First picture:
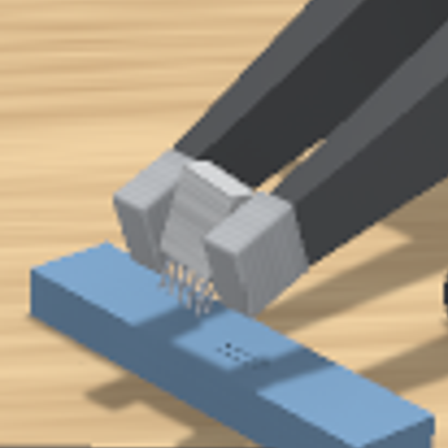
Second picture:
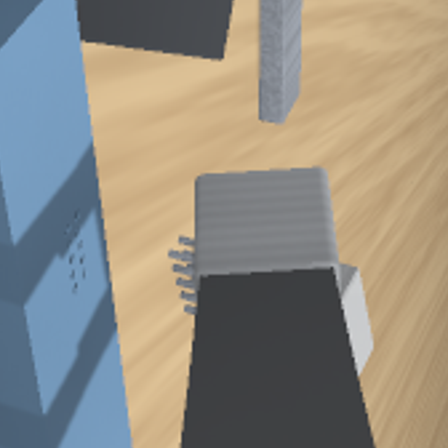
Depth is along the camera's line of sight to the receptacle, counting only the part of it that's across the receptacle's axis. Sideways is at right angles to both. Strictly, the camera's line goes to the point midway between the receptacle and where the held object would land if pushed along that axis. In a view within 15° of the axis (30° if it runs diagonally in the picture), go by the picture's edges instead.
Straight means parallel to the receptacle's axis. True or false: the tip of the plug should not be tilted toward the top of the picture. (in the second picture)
True
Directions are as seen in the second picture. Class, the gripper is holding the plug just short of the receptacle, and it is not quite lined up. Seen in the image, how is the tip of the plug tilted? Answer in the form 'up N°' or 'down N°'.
up 2.4°
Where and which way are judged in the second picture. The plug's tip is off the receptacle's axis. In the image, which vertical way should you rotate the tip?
Down
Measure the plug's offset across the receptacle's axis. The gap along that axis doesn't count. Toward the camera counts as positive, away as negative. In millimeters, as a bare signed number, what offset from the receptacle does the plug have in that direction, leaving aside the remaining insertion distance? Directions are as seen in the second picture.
-11.4
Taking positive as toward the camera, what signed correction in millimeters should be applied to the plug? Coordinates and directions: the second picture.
+11.4 mm
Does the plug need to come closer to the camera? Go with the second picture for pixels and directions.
Yes.
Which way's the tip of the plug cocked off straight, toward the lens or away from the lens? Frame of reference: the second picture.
Away
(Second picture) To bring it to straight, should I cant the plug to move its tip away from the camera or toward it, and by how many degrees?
Tip toward the camera, 12.4°
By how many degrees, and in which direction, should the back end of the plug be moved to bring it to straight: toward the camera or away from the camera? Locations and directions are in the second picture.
12.4°, away from the camera
